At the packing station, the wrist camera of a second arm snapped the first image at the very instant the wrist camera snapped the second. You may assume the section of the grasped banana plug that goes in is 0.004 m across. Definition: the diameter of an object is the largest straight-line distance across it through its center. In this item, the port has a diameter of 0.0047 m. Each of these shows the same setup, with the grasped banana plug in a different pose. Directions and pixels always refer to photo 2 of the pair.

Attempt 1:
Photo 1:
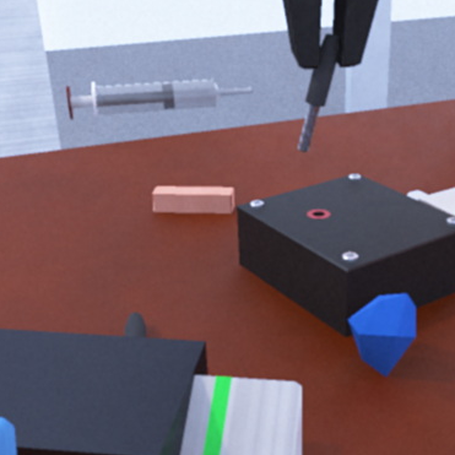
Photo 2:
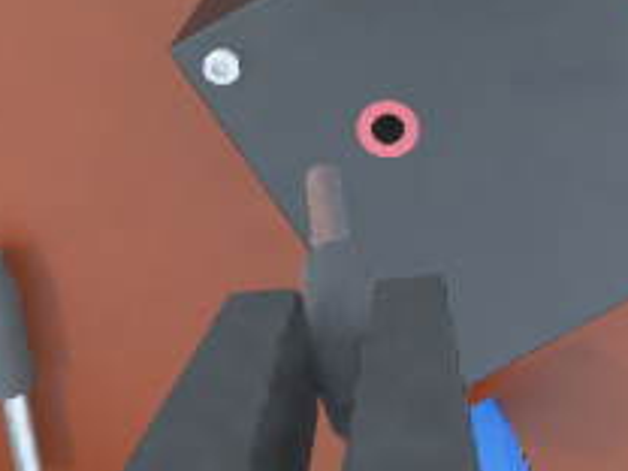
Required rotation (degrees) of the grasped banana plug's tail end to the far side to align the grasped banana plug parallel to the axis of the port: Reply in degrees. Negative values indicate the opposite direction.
-1

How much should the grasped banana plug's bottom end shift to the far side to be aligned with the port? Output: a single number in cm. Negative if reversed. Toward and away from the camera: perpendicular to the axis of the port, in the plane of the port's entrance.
0.35

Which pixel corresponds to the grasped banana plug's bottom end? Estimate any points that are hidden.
(322, 175)

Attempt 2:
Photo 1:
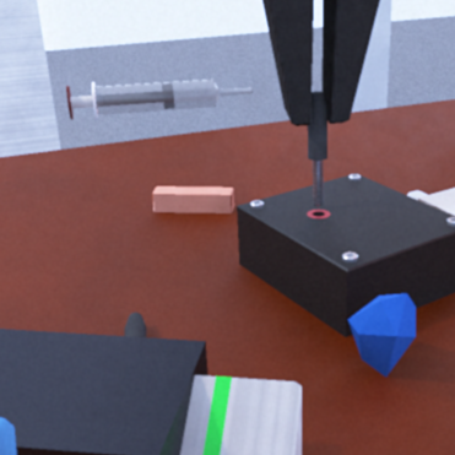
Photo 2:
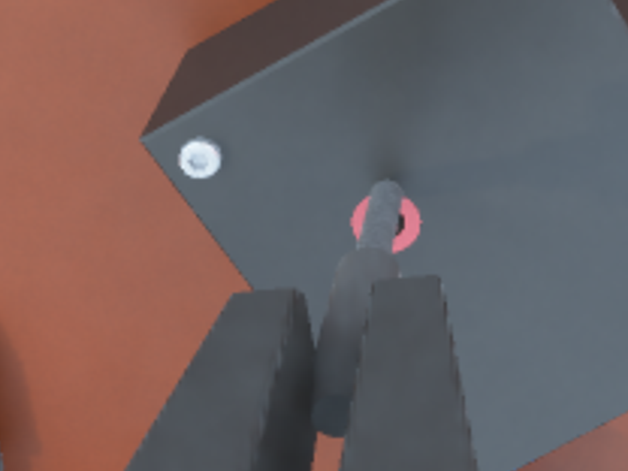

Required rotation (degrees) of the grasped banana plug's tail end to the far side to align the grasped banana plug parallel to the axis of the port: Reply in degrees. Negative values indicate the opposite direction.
2

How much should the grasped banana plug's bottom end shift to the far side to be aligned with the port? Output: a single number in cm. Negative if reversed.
0.50

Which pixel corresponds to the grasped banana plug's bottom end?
(387, 192)

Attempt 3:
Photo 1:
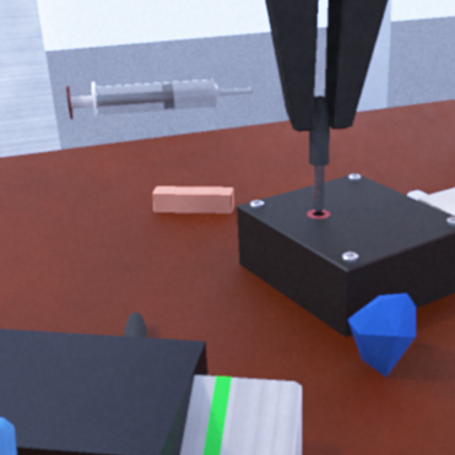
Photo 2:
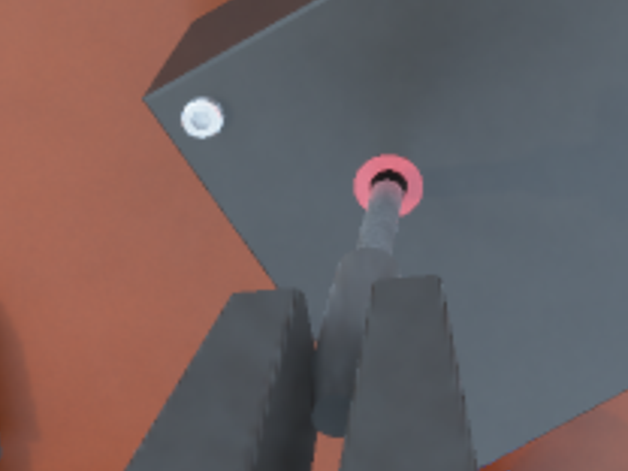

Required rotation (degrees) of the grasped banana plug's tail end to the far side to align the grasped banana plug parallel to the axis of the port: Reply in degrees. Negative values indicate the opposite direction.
0

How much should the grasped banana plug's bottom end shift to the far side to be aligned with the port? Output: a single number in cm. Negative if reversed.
0.00

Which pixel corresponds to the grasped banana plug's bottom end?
(387, 192)
